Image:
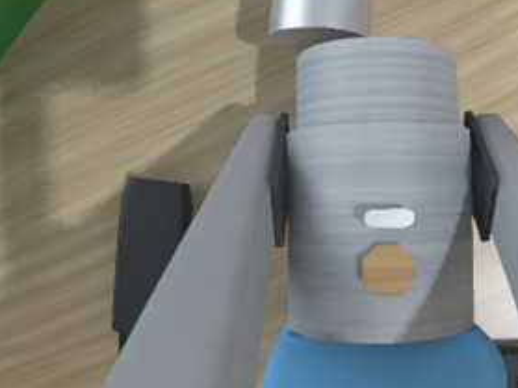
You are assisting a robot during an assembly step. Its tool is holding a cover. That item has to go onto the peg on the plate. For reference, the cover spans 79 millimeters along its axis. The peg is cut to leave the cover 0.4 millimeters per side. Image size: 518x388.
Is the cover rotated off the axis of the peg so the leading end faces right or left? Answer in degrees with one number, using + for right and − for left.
-4

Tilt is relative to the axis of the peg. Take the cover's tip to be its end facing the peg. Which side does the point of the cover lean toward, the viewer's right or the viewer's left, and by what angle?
The viewer's left, 4°

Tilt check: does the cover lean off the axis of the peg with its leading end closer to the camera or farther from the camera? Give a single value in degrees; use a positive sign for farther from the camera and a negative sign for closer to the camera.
1

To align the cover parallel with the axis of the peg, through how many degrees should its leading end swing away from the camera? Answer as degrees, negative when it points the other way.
-1
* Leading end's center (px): (376, 58)
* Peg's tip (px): (320, 41)
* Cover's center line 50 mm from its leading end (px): (381, 291)
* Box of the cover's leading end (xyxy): [297, 35, 455, 75]
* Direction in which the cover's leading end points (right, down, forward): [-0.01, -0.98, 0.20]
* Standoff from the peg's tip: 3 mm
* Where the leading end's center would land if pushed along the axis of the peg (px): (377, 44)
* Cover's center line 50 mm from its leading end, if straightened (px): (366, 290)
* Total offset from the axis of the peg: 13 mm
